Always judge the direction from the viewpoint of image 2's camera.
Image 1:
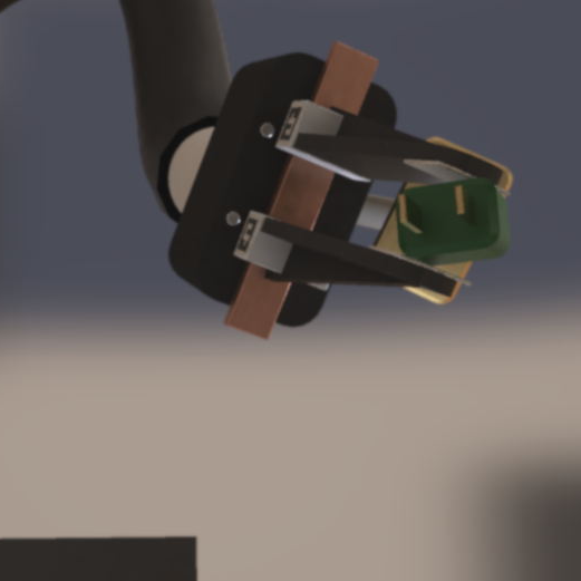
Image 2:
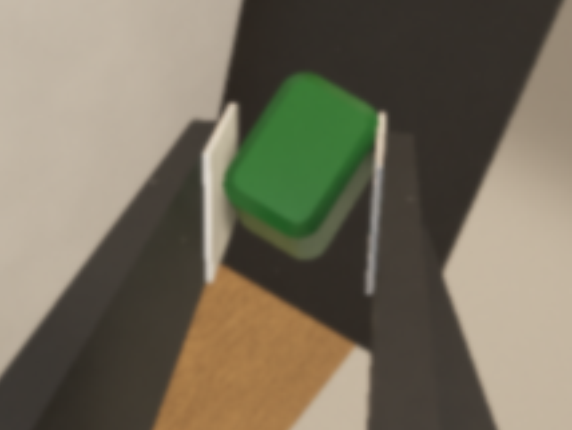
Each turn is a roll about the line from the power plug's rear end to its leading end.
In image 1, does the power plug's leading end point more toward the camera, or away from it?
toward
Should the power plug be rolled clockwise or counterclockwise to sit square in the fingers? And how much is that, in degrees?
counterclockwise, 27°
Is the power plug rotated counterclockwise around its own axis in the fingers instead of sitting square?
no
